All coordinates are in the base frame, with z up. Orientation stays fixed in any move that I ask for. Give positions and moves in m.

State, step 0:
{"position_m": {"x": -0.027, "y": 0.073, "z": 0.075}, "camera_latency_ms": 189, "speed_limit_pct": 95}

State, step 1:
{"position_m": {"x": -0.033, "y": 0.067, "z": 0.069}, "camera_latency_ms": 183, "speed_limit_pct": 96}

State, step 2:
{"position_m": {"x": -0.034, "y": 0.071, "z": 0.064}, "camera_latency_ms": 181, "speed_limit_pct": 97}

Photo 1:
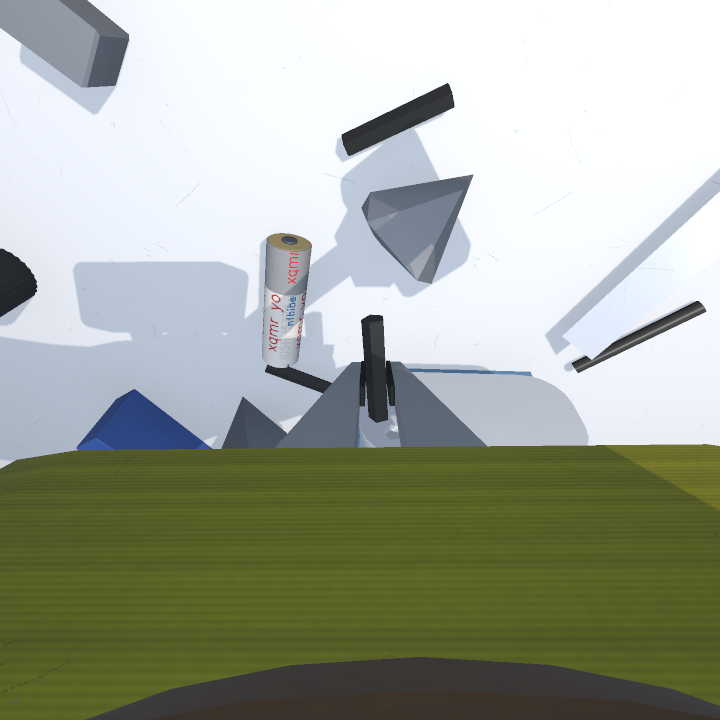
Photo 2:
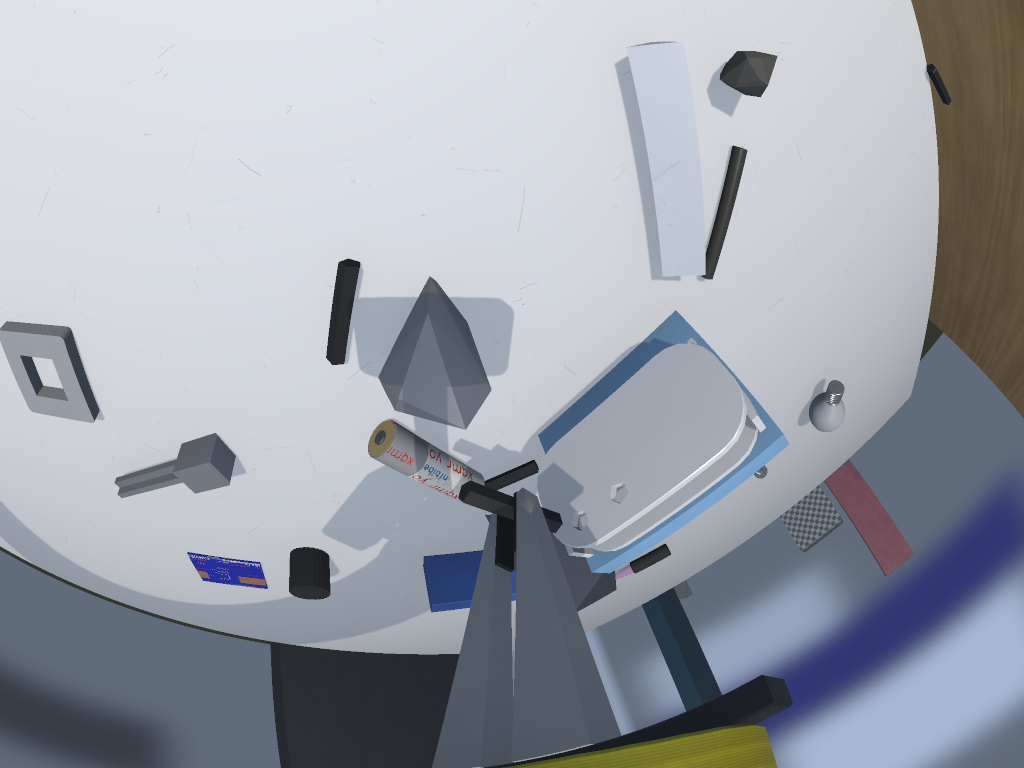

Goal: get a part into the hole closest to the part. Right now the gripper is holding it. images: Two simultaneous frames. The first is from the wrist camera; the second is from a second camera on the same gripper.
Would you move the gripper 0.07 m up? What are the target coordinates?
{"x": -0.034, "y": 0.071, "z": 0.134}
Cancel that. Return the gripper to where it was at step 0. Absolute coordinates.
{"x": -0.027, "y": 0.073, "z": 0.075}
